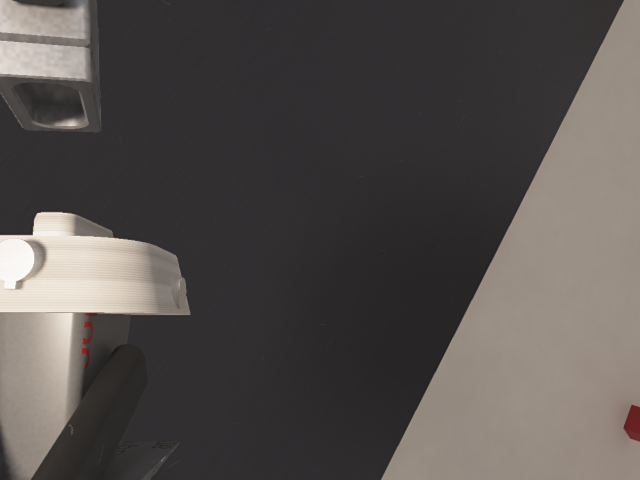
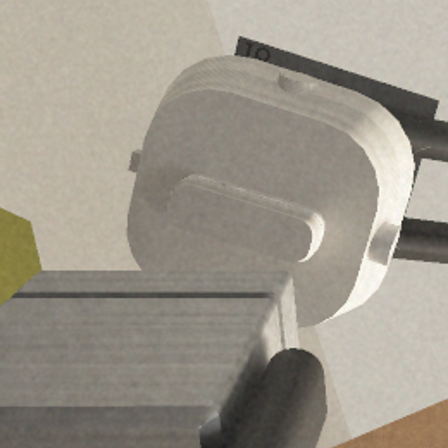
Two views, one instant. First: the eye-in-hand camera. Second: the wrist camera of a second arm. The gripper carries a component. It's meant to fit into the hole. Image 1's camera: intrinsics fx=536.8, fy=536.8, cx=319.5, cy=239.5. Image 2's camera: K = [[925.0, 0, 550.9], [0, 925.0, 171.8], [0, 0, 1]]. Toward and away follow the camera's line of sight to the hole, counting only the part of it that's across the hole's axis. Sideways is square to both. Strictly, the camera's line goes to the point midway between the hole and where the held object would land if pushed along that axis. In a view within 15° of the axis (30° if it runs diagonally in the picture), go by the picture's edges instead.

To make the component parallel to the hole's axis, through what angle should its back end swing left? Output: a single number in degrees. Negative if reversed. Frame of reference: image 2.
5
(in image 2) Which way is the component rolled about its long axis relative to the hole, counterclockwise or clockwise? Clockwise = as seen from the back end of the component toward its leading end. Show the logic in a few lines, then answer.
Across its leading end, its midline runs from [169, 202] to [310, 245]
Matched to the hole, that would run from [168, 223] to [312, 224]
So it's rolled about 18° counterclockwise
=> Counterclockwise
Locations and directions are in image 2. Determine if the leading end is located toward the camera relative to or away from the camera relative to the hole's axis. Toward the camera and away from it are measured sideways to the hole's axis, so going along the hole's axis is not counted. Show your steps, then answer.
Image 2: leading end at [240, 224], hole at [172, 326]
Image 1: leading end at [77, 223], hole at [53, 108]
Let g be the gap along the axis, d the offset away from image 2's camera, and s the offset to the right in image 2
s ≈ -1.0 mm
In image 2 it looks 20.9 mm out along the axis: 0.58 g - 0.81 d = 20.9
In image 1 it looks 26.1 mm out along the axis: 0.95 g + 0.22 d - 0.23 s = 26.1
Solving: g = 28.5 mm, d = -5.4 mm
=> Toward
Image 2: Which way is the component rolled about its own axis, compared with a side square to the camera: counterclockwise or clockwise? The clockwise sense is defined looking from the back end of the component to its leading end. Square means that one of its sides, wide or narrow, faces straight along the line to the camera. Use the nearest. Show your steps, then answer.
Across its leading end, its midline runs from [169, 202] to [310, 245]
Square to the camera, that would run from [186, 172] to [293, 274]
So it's rolled about 29° clockwise
=> Clockwise
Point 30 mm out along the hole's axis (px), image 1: [56, 231]
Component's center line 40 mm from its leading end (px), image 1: [65, 398]
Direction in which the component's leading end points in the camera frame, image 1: [0.00, -0.99, 0.15]
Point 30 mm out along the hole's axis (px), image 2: [231, 245]
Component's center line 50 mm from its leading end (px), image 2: [312, 156]
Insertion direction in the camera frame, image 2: [0.02, 0.34, -0.94]
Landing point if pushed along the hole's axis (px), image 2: [185, 298]
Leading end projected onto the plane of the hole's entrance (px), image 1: [74, 106]
